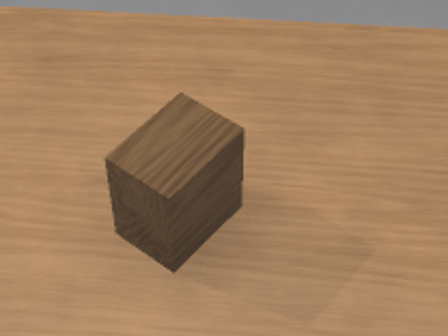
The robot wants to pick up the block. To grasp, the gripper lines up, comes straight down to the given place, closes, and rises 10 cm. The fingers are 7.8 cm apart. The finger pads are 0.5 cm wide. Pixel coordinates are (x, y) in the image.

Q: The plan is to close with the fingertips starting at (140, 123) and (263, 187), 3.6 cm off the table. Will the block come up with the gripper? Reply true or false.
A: true
